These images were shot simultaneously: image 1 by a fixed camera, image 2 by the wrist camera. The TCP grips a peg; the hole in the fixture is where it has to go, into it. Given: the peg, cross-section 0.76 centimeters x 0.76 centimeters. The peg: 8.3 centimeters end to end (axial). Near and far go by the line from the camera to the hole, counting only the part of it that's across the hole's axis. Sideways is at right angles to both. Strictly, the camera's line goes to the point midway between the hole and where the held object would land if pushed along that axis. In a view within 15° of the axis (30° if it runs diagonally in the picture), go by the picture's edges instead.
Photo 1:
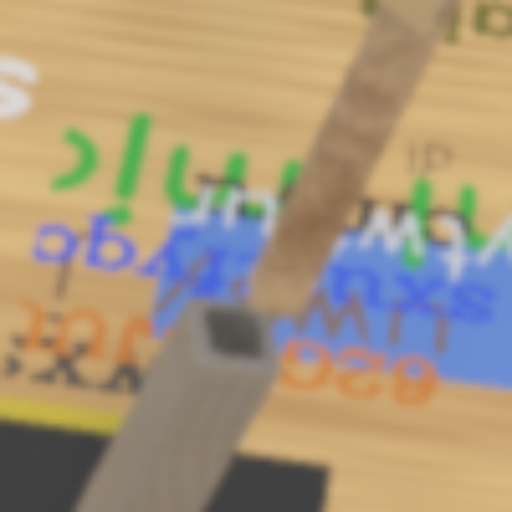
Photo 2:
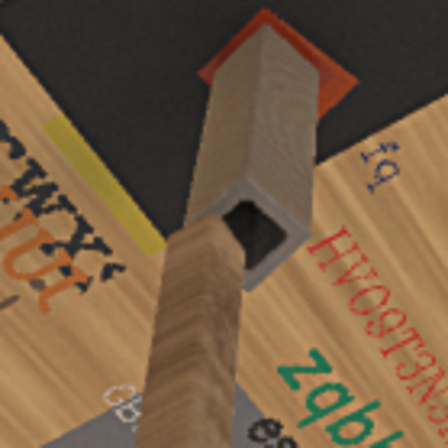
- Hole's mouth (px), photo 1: (235, 332)
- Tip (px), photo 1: (274, 295)
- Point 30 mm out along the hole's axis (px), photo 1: (317, 183)
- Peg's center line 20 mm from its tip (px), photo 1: (324, 194)
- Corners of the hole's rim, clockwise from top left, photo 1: (204, 307), (257, 314), (266, 357), (213, 351)
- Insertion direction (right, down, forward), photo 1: [-0.36, 0.67, 0.65]
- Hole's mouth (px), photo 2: (246, 236)
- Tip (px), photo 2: (206, 248)
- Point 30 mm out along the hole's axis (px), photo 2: (231, 351)
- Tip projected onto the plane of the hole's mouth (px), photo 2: (209, 228)
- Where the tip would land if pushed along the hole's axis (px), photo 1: (260, 322)

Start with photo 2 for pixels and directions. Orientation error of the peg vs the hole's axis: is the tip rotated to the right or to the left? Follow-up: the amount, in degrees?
1 degree left

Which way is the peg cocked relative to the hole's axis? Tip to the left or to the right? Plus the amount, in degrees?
1 degree left

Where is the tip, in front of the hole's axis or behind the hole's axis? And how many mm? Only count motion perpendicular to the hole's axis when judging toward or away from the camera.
0.3 mm in front

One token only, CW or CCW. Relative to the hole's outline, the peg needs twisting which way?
CCW

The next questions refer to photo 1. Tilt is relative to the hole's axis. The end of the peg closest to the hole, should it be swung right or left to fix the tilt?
It should be swung left.

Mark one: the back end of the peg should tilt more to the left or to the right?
right
